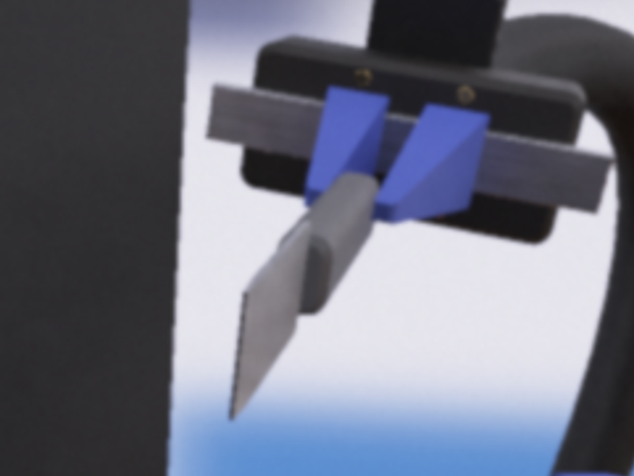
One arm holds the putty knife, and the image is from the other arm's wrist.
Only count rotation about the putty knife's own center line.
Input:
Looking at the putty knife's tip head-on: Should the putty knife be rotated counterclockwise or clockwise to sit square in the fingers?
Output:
Clockwise

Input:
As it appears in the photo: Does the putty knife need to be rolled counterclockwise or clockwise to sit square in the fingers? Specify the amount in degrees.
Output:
2° clockwise

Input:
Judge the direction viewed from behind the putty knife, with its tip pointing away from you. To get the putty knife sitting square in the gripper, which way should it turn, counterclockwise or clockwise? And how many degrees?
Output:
2° counterclockwise
